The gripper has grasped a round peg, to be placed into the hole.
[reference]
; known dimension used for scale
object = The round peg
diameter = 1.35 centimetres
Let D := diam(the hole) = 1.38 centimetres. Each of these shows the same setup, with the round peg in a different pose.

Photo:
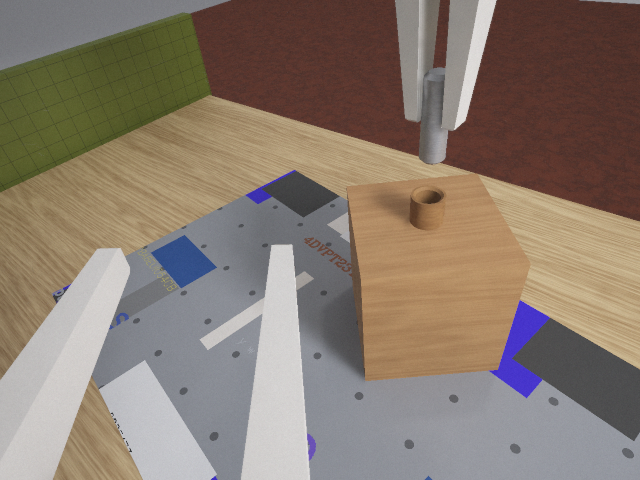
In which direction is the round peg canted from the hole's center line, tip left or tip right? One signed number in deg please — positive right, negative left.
0.0
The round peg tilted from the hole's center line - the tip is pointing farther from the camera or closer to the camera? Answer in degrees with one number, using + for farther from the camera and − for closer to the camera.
0.0
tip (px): (431, 160)

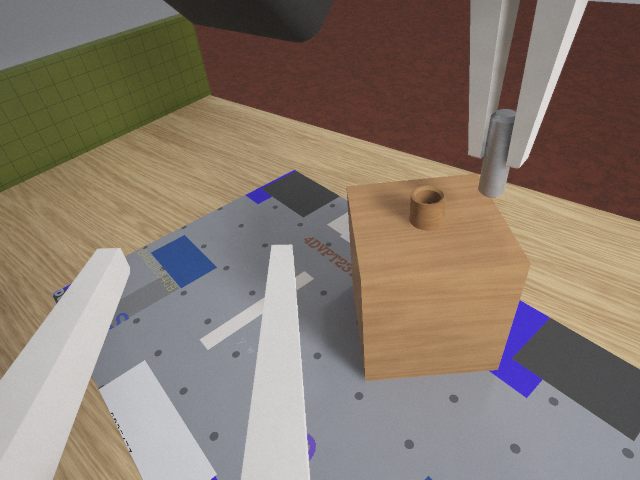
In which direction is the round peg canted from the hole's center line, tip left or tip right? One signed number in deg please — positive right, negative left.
0.0
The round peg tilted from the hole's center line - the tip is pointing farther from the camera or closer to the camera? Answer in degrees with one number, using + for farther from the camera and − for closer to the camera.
0.0
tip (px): (490, 192)

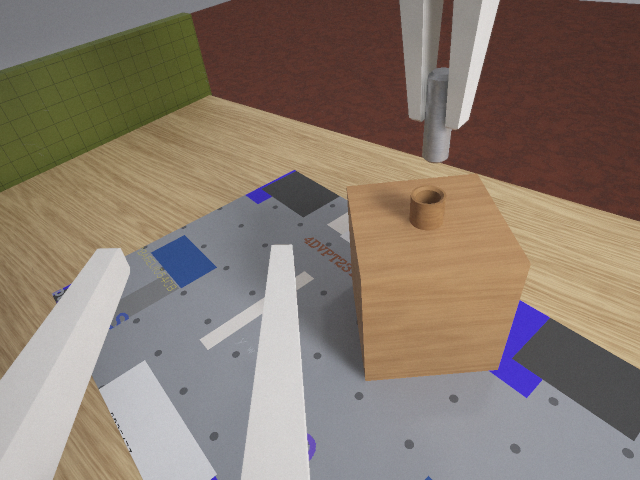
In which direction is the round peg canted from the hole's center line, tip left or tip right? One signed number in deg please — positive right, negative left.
-0.2
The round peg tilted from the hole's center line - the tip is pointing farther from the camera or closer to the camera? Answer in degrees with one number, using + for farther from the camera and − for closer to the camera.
-0.3
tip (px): (434, 158)

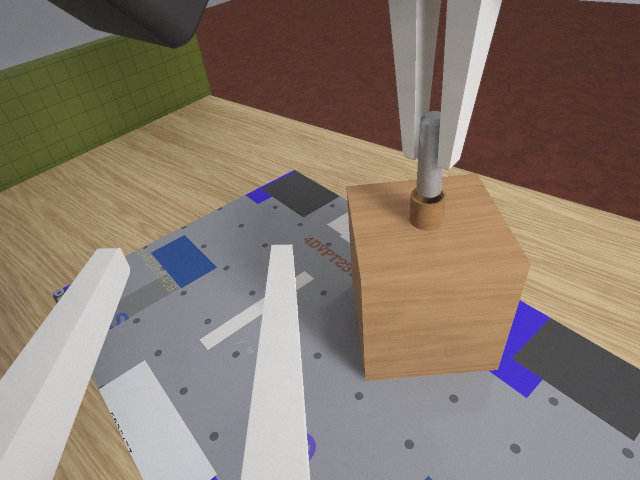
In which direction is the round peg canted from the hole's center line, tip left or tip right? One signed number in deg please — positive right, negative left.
+0.1
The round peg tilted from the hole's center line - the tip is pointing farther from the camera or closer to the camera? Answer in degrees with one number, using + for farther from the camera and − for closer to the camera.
0.0
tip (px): (428, 193)

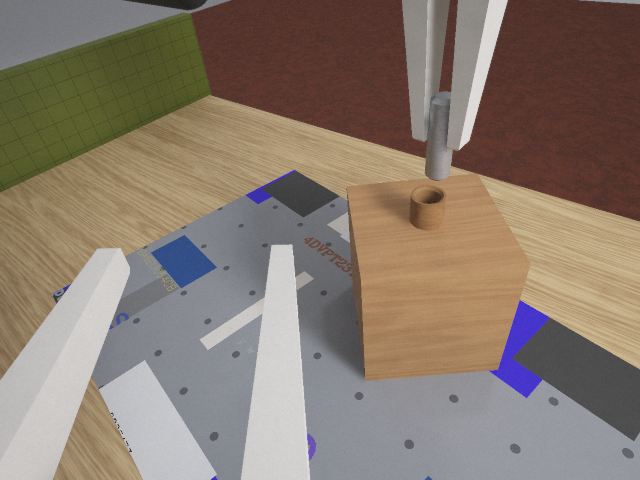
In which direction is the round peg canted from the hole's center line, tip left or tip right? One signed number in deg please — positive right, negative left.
-0.1
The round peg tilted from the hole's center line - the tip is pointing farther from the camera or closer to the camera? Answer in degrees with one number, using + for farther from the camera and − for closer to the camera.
+0.5
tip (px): (436, 176)

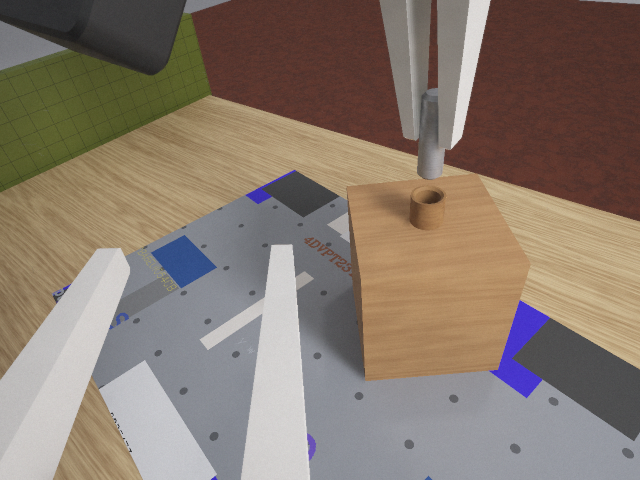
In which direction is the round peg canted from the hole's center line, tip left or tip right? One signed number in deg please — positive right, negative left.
0.0
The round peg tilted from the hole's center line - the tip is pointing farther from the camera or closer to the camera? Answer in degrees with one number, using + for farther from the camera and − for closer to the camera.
0.0
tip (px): (429, 175)

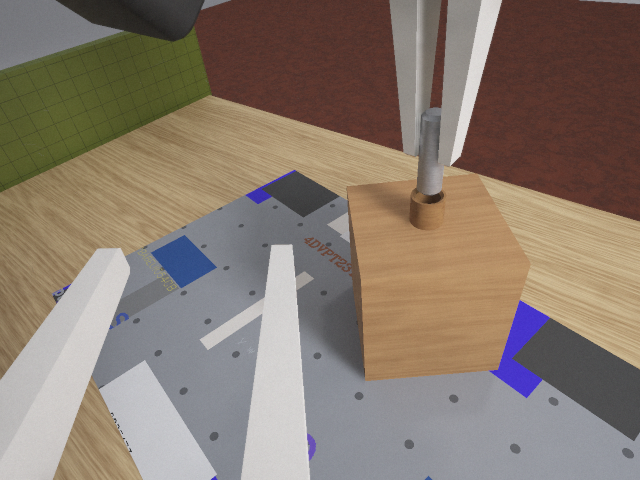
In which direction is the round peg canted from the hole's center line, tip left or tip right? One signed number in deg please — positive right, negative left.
0.0
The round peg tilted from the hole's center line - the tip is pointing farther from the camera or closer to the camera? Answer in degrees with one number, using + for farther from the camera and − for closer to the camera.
0.0
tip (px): (428, 190)
